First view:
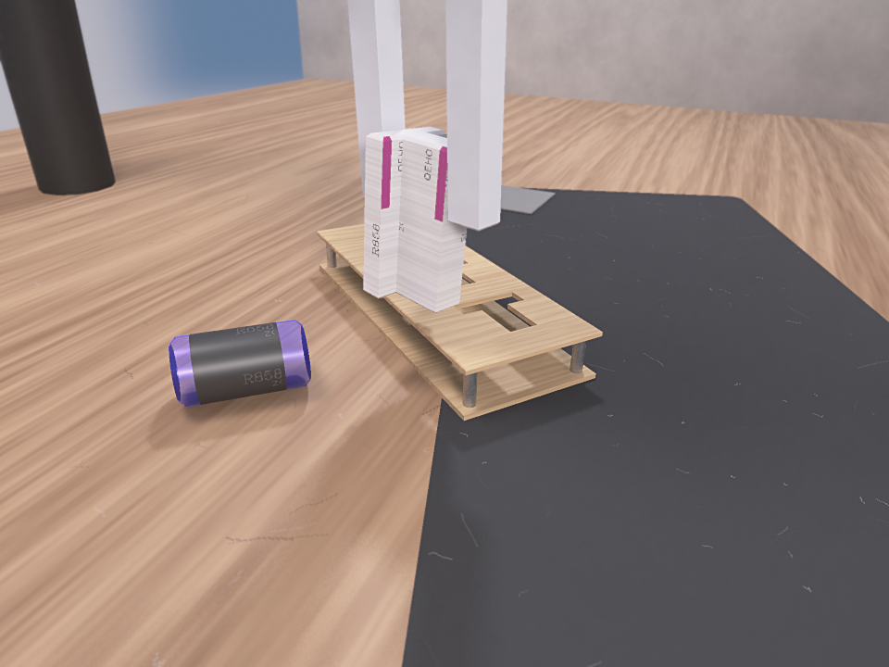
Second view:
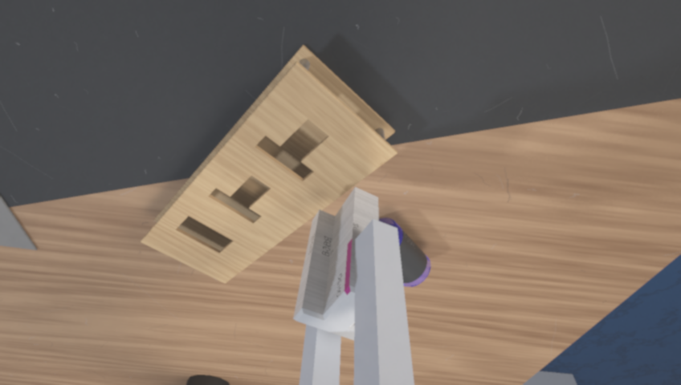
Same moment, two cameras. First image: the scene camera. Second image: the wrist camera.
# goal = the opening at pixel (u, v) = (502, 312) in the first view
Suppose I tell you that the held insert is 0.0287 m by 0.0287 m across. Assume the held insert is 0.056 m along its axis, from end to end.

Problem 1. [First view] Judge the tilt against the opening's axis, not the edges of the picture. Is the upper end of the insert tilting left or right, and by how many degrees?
Right, 3 degrees
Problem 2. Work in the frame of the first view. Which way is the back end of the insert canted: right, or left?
It's canted right.
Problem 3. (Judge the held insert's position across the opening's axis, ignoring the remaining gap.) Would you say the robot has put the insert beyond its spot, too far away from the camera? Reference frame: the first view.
No
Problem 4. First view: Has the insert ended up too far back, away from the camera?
No
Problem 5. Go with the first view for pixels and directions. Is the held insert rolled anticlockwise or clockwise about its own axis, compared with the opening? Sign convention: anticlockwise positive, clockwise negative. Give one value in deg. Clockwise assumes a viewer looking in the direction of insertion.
+17
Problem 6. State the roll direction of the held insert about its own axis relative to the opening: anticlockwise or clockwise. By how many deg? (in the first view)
17 degrees anticlockwise
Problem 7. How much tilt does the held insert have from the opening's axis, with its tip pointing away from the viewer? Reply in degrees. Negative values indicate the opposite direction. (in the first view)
0
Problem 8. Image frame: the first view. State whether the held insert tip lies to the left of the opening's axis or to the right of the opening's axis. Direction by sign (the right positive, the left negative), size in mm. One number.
-32
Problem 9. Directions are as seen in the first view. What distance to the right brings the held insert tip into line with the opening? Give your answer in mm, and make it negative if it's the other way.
+32
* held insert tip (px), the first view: (419, 296)
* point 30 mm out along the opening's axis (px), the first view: (508, 241)
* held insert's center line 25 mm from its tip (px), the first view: (423, 230)
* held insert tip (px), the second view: (351, 211)
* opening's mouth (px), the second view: (298, 147)
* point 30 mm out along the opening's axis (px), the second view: (287, 188)
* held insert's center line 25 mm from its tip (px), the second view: (349, 249)
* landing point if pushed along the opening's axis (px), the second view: (352, 191)
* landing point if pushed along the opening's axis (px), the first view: (419, 331)
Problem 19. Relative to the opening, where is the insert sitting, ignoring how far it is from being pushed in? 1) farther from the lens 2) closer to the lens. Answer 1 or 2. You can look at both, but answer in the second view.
1
